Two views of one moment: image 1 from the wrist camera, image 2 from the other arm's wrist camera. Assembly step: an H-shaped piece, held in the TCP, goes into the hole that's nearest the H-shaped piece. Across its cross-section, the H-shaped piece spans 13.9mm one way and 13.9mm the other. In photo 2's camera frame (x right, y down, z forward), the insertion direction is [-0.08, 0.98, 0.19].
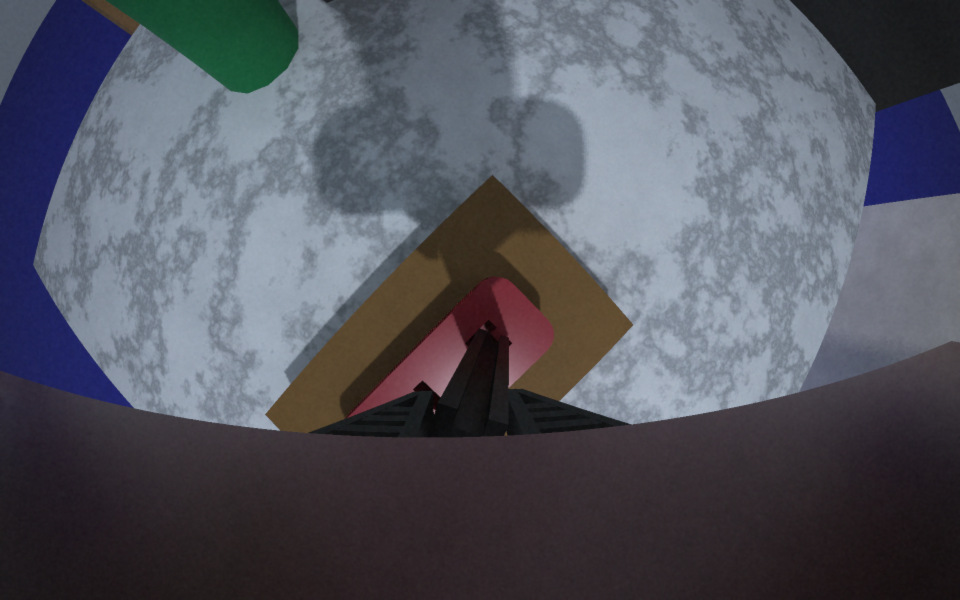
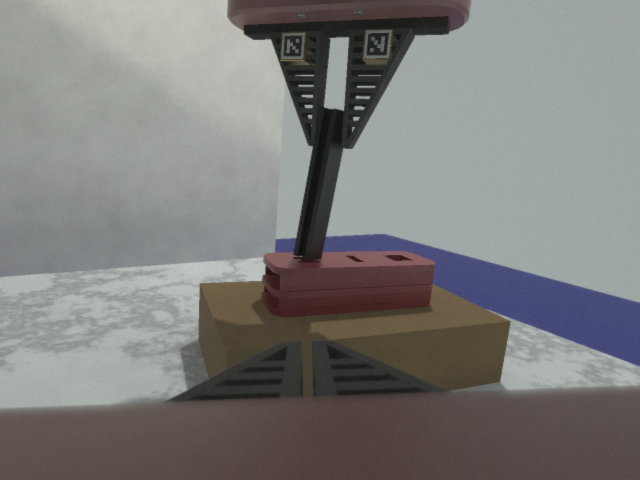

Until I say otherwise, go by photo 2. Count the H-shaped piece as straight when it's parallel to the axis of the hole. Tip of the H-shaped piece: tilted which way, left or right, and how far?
6.3° to the left
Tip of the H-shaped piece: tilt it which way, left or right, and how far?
6.3° to the right
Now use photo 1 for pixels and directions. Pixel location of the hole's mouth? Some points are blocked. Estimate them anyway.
(488, 343)
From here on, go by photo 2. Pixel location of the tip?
(307, 256)
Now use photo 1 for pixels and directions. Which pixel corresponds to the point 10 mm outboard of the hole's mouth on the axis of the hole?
(490, 347)
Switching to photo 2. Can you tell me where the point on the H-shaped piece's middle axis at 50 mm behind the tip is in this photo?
(321, 184)
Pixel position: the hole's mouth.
(306, 259)
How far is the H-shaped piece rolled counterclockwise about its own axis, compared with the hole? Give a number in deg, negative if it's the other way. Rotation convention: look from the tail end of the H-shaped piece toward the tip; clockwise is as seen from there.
28.1
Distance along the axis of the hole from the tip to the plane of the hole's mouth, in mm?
1.6 mm
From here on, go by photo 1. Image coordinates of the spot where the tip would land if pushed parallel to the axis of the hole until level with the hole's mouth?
(488, 346)
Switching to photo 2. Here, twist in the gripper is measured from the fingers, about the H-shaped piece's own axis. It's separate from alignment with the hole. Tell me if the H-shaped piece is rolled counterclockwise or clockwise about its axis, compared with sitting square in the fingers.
clockwise
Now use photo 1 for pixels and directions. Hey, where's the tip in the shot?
(489, 347)
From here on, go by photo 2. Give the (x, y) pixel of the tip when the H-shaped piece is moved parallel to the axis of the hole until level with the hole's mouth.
(307, 259)
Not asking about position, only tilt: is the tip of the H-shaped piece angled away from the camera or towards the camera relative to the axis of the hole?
away
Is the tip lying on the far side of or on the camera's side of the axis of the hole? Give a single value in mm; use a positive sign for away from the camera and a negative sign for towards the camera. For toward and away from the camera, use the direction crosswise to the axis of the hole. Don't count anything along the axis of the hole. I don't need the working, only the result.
1.5
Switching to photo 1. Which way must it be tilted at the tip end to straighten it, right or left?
left
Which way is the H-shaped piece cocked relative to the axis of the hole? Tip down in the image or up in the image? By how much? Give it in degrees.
up, 0.6°
